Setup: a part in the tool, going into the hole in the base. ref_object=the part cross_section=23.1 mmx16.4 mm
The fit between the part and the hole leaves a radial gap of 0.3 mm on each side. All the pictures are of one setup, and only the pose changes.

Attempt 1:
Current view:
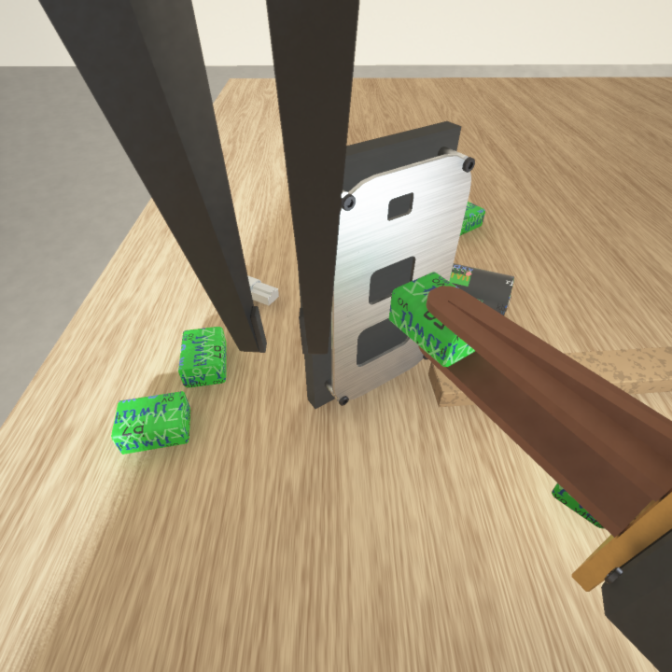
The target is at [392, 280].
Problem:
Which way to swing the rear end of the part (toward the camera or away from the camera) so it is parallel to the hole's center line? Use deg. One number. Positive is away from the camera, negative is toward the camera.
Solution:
0
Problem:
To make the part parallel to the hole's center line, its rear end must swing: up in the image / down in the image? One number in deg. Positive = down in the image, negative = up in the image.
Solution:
0
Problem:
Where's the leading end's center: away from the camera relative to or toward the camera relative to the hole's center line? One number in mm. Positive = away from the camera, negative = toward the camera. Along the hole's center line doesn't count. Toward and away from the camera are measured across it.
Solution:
0.0
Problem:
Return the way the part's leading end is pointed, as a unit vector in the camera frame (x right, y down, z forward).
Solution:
[-0.56, -0.57, 0.60]

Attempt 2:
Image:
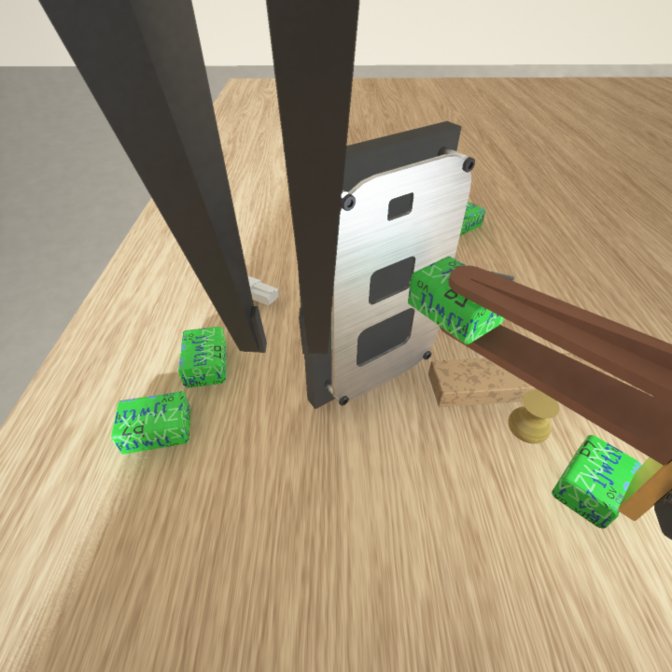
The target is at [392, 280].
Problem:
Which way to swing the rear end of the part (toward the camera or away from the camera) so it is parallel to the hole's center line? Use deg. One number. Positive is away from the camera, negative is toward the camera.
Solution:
-1
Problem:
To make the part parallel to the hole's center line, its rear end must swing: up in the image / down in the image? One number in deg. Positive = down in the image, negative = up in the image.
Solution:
3
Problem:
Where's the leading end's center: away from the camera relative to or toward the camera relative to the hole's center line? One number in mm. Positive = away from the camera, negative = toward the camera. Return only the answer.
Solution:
8.5
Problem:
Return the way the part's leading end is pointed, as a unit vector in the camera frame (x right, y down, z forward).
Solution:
[-0.59, -0.54, 0.60]

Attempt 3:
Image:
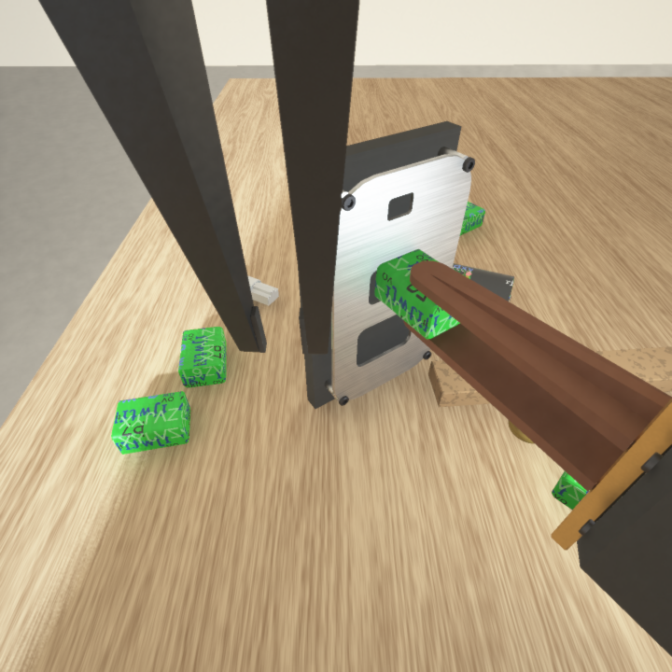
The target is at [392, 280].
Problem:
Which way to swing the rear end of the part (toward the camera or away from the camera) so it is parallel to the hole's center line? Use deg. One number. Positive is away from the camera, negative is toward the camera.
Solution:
0
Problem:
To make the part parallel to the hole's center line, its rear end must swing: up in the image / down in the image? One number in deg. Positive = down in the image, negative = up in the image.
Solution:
0
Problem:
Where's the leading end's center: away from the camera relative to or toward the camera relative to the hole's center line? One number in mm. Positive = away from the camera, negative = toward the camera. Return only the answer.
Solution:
-1.9
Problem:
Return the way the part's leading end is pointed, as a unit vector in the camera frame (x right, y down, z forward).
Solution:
[-0.56, -0.57, 0.60]

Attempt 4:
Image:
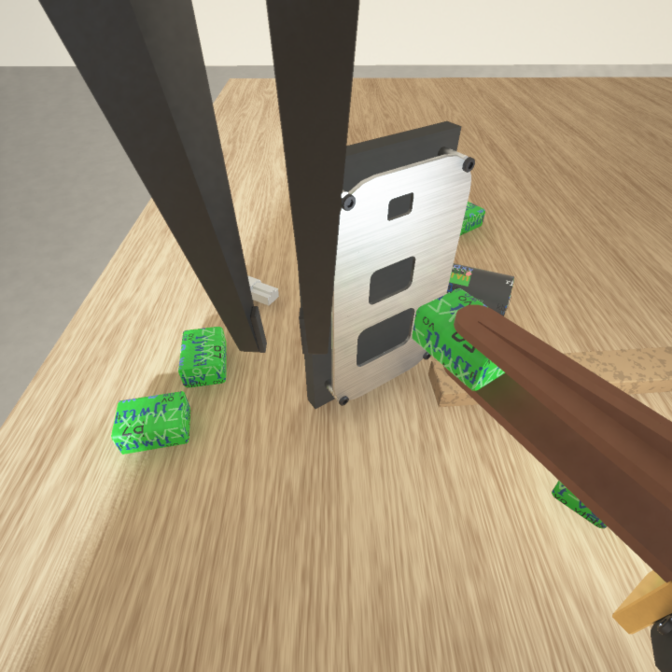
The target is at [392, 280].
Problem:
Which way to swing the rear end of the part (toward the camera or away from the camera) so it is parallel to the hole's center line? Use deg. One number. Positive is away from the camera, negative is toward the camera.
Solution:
0
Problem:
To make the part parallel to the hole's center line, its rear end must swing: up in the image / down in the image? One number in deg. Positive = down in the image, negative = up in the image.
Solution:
0
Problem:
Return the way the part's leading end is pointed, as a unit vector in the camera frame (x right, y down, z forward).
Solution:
[-0.56, -0.57, 0.60]

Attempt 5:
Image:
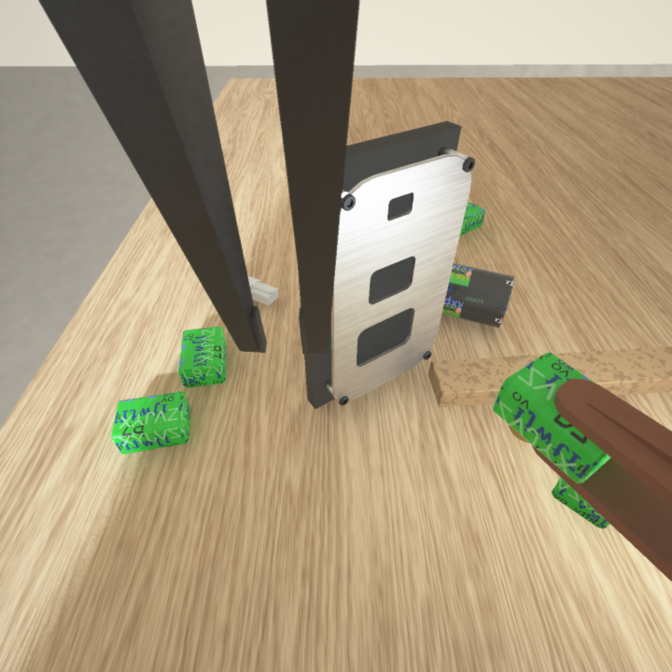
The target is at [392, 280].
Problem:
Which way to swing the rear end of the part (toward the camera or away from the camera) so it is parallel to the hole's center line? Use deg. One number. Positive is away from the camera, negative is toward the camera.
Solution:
0
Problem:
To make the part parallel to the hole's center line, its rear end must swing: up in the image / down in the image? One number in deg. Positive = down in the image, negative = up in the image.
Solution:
0
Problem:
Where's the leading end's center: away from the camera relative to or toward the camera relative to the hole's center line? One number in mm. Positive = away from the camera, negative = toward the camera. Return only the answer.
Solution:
-0.1
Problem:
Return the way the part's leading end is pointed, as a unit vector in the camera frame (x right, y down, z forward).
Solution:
[-0.56, -0.57, 0.60]
